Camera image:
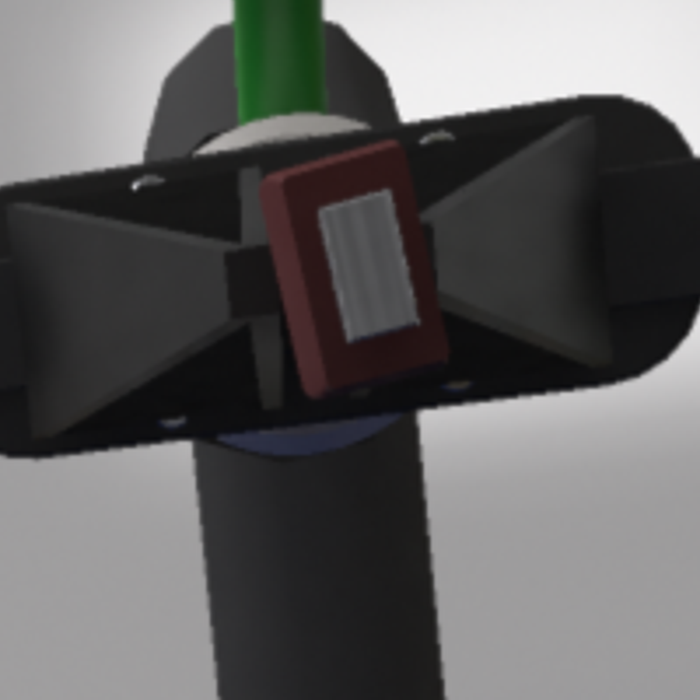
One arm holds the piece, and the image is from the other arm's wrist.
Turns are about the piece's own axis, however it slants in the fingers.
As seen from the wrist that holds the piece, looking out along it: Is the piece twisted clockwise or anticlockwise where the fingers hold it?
Clockwise
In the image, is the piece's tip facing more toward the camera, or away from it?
Toward
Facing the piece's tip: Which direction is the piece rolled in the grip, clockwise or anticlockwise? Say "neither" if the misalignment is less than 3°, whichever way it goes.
Anticlockwise
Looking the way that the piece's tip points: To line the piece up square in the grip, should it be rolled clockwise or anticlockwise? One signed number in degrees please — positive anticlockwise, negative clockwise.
+7
